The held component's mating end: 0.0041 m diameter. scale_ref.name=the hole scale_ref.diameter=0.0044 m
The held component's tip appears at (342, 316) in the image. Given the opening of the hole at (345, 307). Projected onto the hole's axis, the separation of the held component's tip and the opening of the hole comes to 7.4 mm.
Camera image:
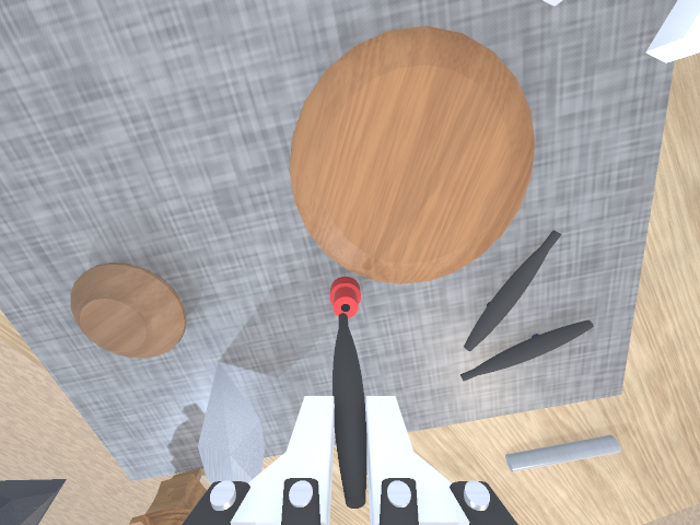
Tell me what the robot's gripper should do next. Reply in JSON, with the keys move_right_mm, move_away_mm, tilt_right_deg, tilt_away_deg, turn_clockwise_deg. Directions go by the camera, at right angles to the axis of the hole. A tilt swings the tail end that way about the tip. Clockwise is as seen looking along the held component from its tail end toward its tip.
{"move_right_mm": 1.3, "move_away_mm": -0.1, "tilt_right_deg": -2, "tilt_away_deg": 0, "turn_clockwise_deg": 0}

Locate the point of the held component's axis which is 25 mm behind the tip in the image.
(345, 353)

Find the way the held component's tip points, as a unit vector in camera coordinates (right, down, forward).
[-0.06, -0.37, 0.93]

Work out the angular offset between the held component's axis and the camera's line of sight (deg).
32

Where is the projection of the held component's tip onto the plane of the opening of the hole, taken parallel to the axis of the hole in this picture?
(342, 308)

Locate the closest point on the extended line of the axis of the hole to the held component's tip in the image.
(345, 316)
